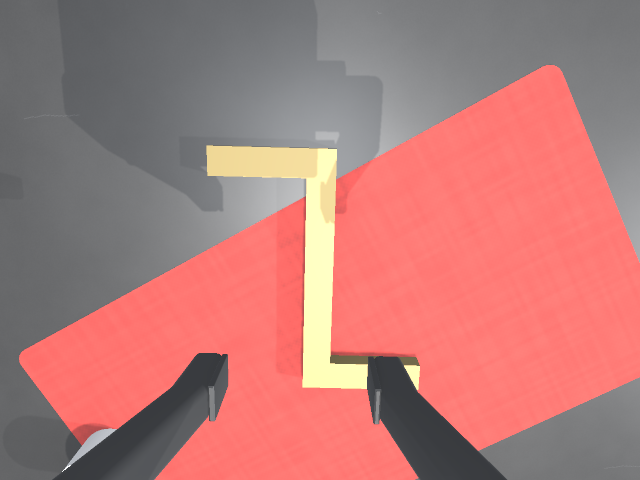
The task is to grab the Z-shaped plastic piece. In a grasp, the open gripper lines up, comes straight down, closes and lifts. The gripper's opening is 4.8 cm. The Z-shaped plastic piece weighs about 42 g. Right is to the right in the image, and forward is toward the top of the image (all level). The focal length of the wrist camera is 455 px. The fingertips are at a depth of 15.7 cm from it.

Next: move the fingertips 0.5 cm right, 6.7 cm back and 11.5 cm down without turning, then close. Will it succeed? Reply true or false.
false
